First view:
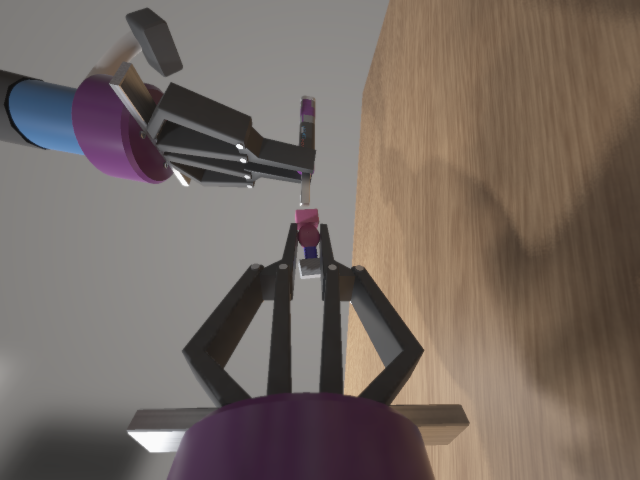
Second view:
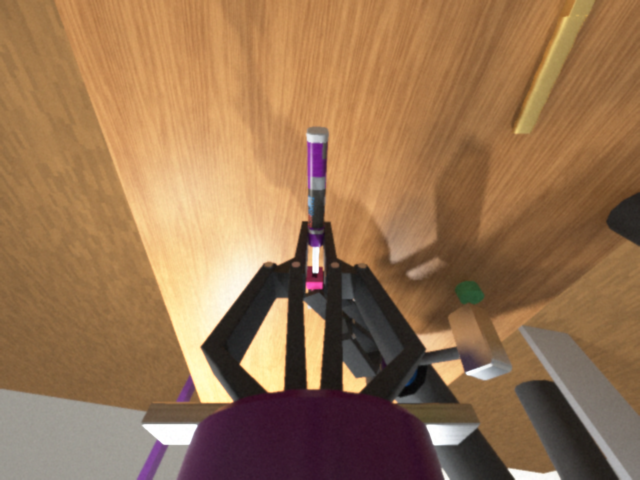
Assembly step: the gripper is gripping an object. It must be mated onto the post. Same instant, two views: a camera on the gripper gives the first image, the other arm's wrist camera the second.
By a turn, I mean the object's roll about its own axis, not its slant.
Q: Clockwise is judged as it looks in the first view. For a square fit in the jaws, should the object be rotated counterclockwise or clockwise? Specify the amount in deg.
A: 4.8 deg counterclockwise
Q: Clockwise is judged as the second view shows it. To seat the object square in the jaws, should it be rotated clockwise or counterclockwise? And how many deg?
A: 4.8 deg clockwise
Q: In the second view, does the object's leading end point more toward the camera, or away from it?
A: toward
